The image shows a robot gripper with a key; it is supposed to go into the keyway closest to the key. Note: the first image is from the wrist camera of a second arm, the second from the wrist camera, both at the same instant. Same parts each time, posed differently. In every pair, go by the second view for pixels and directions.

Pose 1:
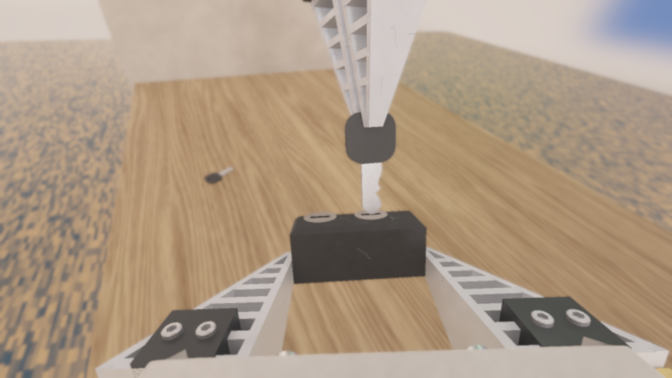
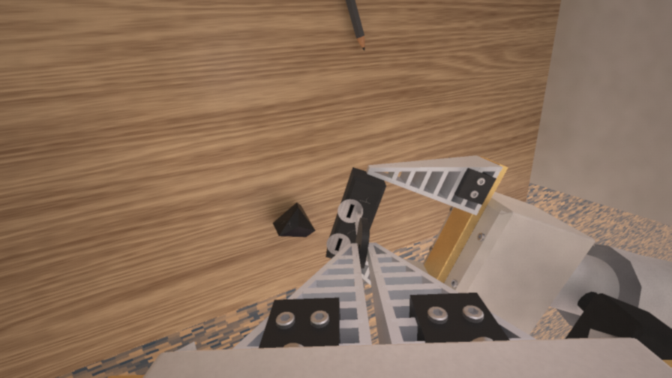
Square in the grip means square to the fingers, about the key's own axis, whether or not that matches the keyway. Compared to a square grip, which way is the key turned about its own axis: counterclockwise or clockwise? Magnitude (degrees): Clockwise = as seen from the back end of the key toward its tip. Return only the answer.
clockwise, 10°
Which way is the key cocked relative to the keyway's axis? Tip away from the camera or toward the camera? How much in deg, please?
toward, 1°
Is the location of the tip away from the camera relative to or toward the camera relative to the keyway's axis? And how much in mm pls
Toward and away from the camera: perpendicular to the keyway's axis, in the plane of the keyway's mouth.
away, 1.9 mm
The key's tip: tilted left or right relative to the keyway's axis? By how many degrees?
left, 1°
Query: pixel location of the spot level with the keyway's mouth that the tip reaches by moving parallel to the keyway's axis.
[357, 213]

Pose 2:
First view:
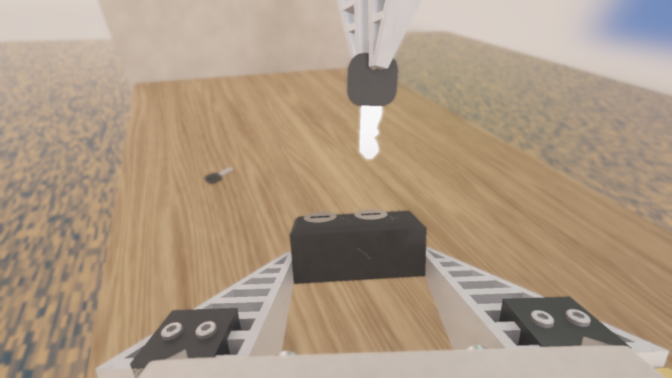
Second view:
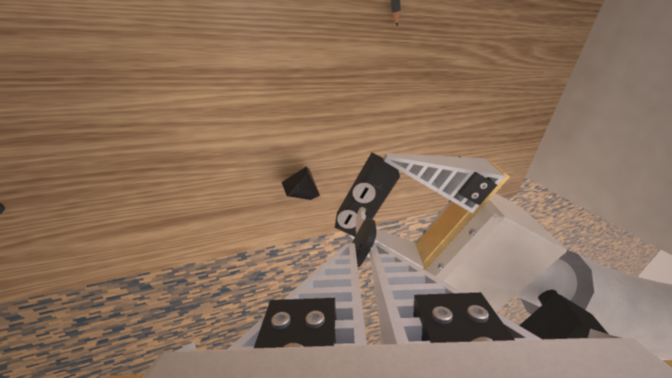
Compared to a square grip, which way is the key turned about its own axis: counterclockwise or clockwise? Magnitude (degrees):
clockwise, 28°
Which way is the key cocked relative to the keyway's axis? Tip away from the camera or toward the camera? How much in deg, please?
away, 3°
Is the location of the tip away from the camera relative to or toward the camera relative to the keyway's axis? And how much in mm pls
toward, 1.1 mm
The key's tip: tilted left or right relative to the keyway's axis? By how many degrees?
left, 2°
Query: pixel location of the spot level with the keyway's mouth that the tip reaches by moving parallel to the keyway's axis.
[360, 191]
